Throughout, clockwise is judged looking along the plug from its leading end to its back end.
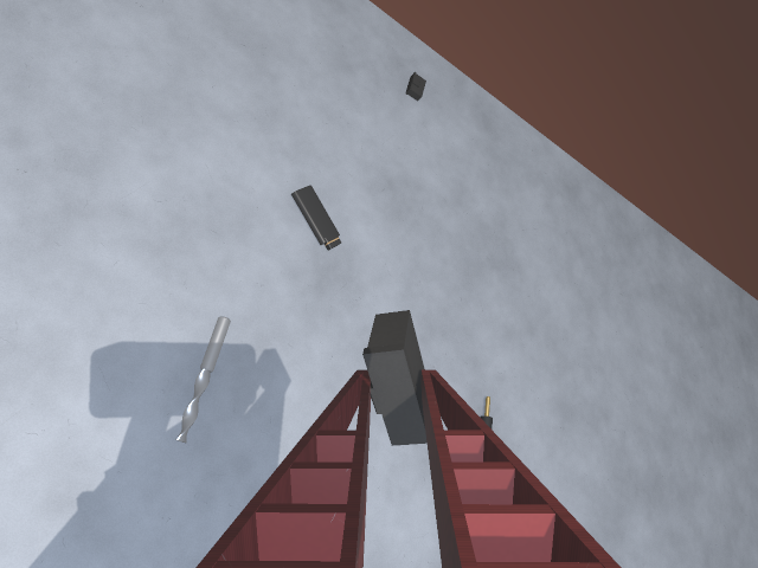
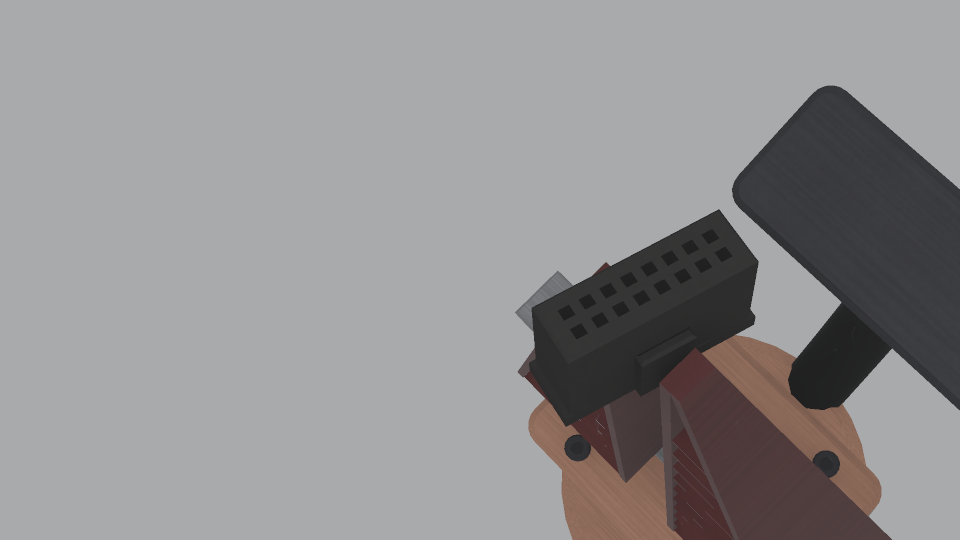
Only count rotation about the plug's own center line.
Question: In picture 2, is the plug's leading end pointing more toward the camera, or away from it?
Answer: toward
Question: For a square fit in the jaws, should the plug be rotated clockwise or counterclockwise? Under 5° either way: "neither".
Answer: counterclockwise
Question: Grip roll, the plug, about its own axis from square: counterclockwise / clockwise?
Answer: clockwise
